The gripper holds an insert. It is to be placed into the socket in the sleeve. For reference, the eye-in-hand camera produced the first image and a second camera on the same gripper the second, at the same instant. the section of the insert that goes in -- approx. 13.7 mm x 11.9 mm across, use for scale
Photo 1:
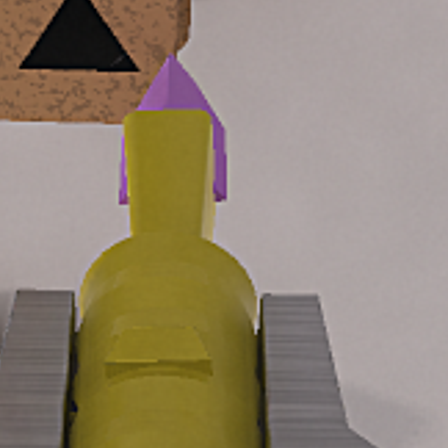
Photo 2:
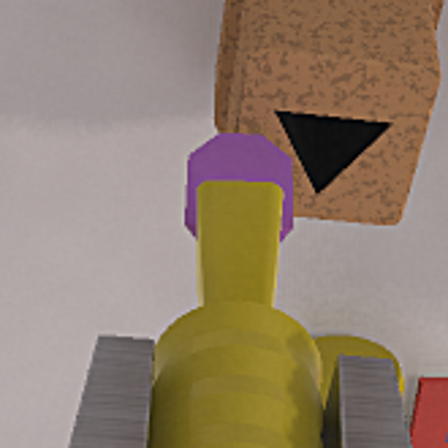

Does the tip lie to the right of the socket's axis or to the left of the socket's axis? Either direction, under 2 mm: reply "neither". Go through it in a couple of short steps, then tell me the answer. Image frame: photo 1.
Tip at (172, 72), socket at (78, 42)
Gap along the axis ≈ 3.8 mm
Pushed straight in, it lands at (172, 54)
Its miss has a component of 94.6 px to the right
Scale that way ≈ 7.4 px/mm
Offset = 94.6 / 7.4 = 12.8 mm
Final answer: right
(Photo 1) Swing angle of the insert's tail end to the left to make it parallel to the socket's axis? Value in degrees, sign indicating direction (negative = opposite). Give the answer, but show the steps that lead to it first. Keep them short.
Tip at (172, 72)
50 mm back along its center line: (167, 359)
If it were straight, that would be at (167, 359)
The difference has a component of 0.0 px to the right
At about 9.01 px/mm, that's 0.0 / 9.01 = 0.0 mm
Its tail end leans asin(0.0 / 50) = 0° that way
Final answer: 0
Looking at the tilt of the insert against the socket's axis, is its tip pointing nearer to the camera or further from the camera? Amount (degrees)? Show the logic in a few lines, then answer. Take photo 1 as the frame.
If it were straight, the insert would be seen about 39° from end-on
It's seen about 39° from end-on
Its tail end leans 39 - 39 = 0°
Final answer: 0°
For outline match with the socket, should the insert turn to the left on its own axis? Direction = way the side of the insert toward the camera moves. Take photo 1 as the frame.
no
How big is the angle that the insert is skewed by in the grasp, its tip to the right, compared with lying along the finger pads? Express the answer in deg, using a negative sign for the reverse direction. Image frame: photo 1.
0
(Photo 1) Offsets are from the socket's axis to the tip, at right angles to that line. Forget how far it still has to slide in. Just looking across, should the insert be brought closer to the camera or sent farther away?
closer
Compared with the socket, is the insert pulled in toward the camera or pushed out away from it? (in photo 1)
Pushed out
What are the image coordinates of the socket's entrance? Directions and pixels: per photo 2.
(328, 144)
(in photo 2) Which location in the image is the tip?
(240, 143)
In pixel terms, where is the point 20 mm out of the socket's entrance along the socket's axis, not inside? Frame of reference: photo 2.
(332, 241)
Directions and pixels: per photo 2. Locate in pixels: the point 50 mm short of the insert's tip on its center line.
(234, 424)
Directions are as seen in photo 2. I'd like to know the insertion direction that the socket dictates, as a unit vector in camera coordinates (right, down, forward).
[0.00, -0.75, 0.66]
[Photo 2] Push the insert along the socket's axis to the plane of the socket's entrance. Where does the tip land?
(240, 125)
